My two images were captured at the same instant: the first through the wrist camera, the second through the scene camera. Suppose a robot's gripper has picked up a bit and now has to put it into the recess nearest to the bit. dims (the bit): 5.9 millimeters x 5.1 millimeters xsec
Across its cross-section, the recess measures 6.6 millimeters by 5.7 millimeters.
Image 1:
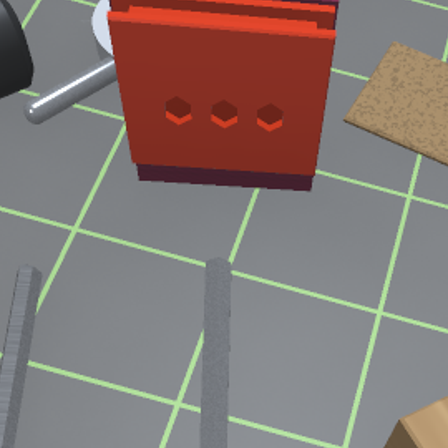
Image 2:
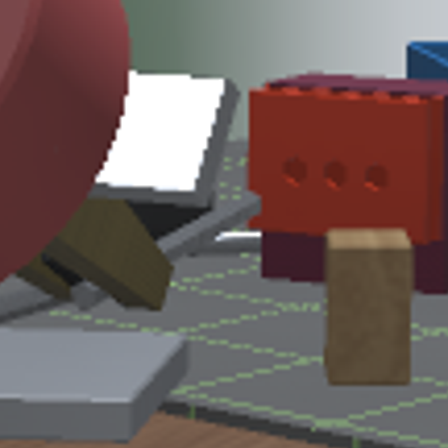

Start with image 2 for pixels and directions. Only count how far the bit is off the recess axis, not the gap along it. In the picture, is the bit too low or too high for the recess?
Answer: It's too low in the picture.

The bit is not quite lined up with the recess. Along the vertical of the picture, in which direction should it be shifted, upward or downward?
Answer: Upward

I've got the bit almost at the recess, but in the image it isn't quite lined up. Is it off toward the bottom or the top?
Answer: bottom

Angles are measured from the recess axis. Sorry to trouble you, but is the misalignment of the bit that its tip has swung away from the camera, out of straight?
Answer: No

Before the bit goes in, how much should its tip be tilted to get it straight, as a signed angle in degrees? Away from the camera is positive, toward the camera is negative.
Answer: +2°

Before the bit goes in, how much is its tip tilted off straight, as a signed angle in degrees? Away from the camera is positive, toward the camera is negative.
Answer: -2°

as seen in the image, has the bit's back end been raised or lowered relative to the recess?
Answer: it's been lowered.

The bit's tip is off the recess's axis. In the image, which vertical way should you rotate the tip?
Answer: Down
